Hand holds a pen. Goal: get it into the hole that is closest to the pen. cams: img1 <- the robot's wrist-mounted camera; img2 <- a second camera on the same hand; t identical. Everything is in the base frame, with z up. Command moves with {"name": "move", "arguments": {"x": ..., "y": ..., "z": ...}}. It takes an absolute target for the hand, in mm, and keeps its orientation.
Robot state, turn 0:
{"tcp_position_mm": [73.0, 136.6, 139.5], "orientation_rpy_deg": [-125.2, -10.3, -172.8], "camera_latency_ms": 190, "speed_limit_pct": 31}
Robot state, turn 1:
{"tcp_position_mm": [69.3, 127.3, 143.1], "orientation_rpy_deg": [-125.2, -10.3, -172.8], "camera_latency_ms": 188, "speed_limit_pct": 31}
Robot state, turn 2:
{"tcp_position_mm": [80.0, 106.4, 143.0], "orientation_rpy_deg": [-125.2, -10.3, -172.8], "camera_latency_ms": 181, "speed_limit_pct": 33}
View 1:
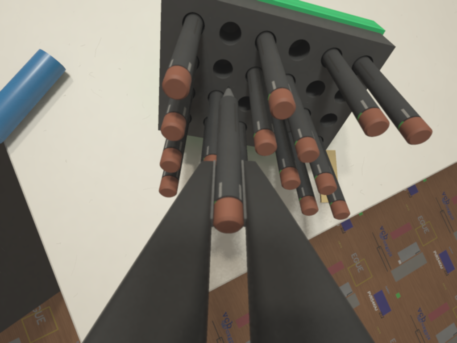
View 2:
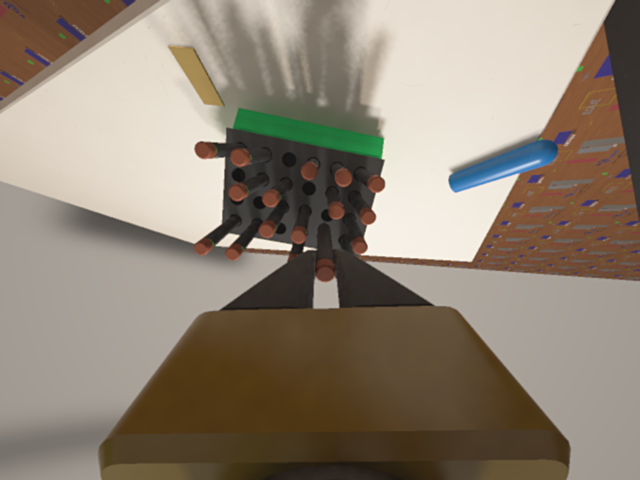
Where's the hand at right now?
[80.0, 106.4, 143.0]

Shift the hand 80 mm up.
{"name": "move", "arguments": {"x": 80.0, "y": 106.4, "z": 223.0}}

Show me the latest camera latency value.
181 ms
